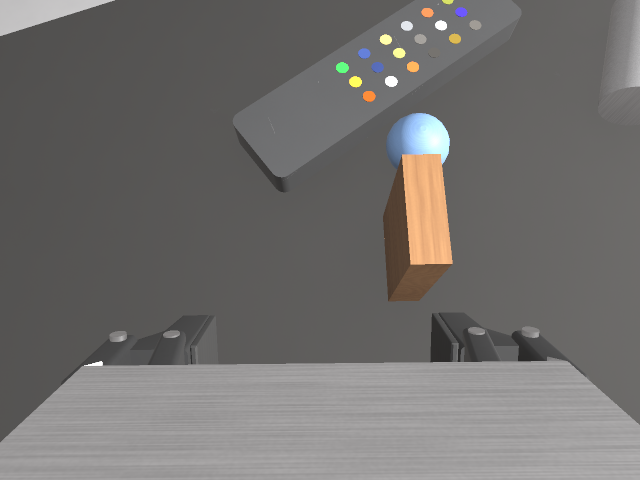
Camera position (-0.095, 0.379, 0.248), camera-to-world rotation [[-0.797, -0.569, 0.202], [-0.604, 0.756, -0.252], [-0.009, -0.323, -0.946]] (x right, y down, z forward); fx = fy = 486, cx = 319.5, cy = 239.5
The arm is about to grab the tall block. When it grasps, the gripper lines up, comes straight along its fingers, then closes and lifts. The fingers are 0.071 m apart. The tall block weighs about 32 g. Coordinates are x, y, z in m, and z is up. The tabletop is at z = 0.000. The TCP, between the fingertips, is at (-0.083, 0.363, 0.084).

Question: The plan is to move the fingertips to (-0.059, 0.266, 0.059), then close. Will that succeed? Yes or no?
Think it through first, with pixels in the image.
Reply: Open fingertips: (331, 140) and (492, 138)
Their height above the table: 0.059 m
Way in: clear.
The fingers overlap it by 0.018 m from their tips.
Width at the pads: 0.015 m
Once gripped, the pads press on it head-on.
Weight: about 32 g
Center of mass: (411, 235)
The pads can hold that.
Answer: Yes

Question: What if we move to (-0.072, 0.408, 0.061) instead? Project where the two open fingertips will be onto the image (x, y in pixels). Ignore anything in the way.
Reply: (126, 434) and (323, 433)

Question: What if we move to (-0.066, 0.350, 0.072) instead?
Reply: (213, 291) and (405, 289)

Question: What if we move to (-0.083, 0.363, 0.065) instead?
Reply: (228, 349) and (420, 347)

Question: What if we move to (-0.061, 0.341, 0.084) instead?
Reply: (210, 254) and (410, 252)

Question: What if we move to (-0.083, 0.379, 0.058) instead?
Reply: (205, 385) and (394, 383)

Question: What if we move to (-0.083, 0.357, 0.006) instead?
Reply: (259, 352) and (404, 351)

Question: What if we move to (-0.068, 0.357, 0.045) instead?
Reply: (219, 319) and (389, 318)

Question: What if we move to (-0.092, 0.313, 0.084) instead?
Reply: (328, 245) and (528, 243)
